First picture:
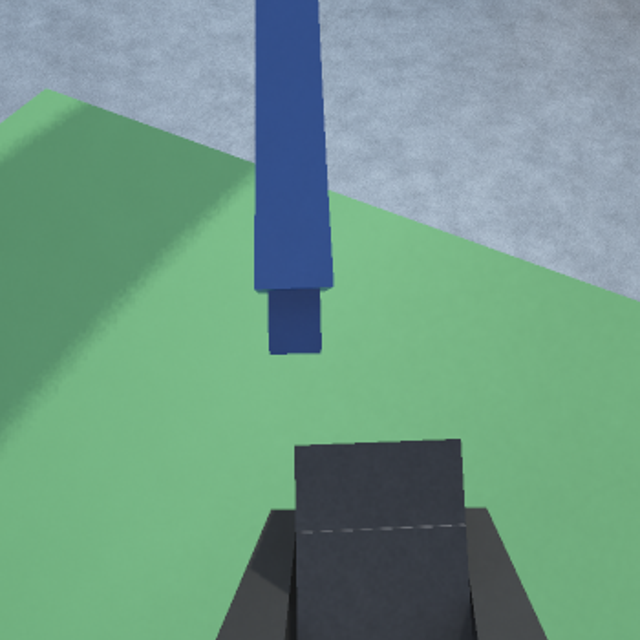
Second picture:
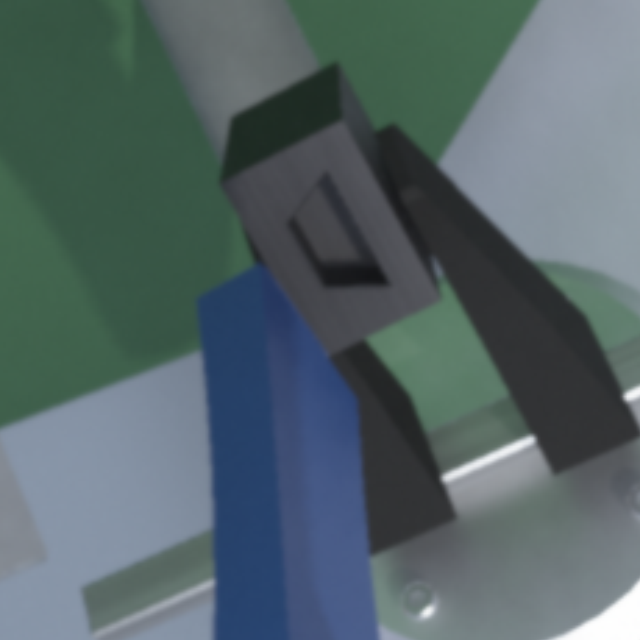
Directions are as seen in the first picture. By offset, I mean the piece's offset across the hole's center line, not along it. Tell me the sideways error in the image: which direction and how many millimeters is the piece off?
Left, 7 mm
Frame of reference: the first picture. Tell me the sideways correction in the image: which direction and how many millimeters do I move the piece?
Right, 7 mm
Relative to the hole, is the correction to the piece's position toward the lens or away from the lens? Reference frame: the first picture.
Away from the lens
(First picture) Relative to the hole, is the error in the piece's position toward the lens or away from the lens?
Toward the lens
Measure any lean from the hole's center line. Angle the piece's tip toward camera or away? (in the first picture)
toward
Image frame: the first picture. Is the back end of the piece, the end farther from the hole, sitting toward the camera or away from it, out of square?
Toward the camera
